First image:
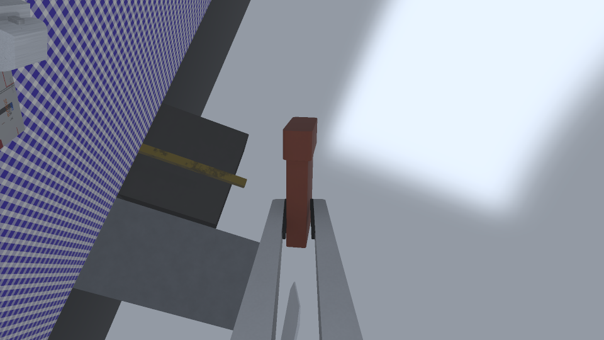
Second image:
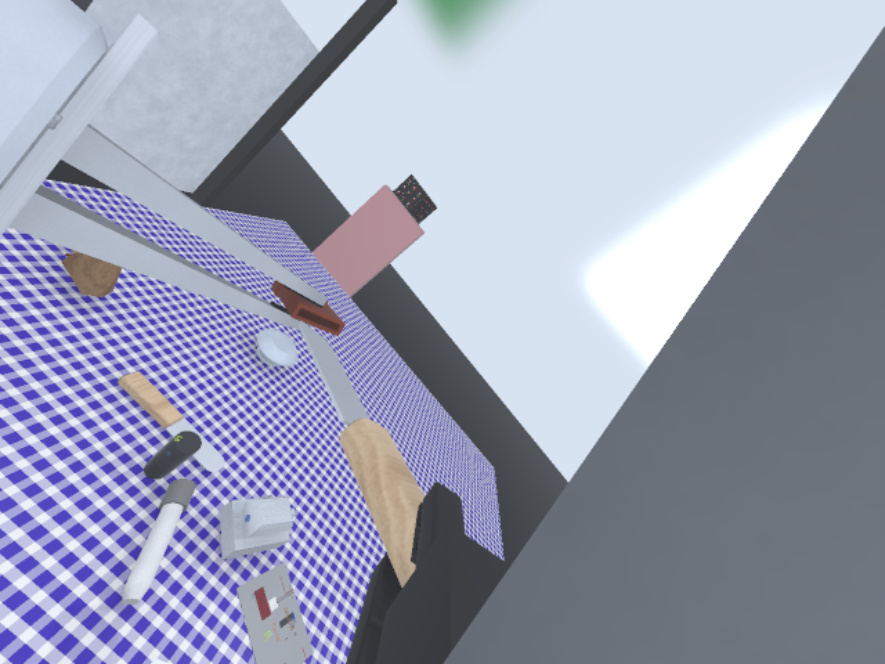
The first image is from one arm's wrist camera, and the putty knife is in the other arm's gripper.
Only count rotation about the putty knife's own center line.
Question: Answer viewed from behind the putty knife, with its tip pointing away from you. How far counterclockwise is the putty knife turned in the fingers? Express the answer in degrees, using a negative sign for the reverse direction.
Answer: -12
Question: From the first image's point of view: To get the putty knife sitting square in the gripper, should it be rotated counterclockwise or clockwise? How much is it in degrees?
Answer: clockwise, 12 degrees
